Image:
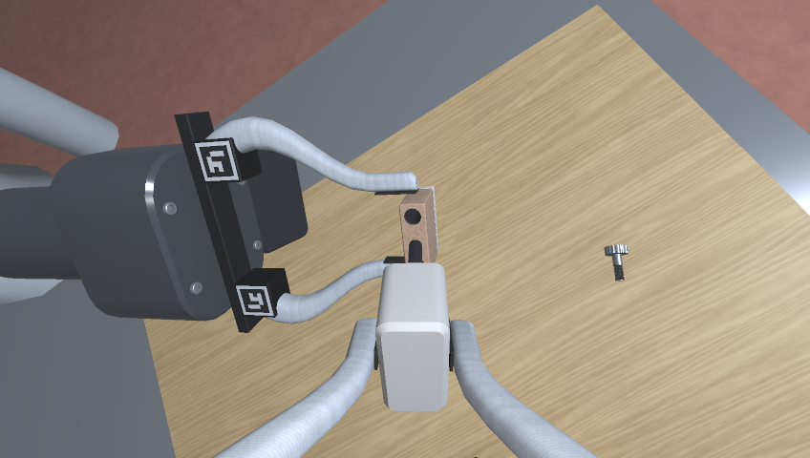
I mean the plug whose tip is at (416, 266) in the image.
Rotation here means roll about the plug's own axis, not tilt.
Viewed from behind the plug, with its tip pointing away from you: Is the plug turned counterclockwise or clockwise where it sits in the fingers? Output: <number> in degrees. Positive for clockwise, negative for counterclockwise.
-2
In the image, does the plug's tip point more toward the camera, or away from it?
away
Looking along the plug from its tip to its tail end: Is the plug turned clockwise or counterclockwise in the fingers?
clockwise
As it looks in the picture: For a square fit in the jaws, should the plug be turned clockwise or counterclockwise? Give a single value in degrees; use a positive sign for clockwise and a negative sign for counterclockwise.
2
